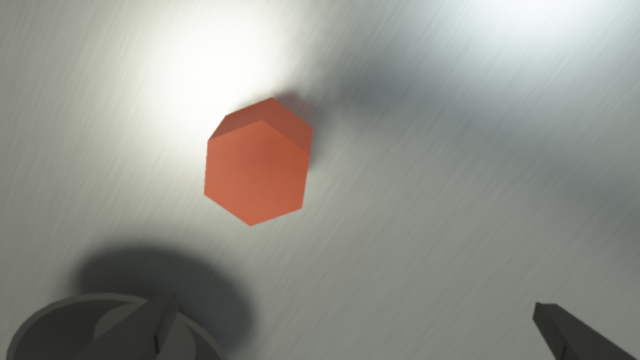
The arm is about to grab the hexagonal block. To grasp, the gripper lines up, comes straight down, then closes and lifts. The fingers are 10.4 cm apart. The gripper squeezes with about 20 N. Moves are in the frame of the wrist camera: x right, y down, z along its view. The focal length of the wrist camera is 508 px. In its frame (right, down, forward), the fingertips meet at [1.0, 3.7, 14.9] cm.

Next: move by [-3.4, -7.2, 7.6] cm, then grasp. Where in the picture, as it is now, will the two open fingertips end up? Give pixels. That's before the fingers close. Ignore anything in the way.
[149, 97] and [384, 102]

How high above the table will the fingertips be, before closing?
1.1 cm

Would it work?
No

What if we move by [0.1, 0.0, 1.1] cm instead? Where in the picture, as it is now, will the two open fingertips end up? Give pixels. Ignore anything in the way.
[192, 293] and [523, 301]

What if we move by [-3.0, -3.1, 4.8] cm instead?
[134, 190] and [403, 196]

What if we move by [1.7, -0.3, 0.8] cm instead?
[241, 285] and [578, 293]
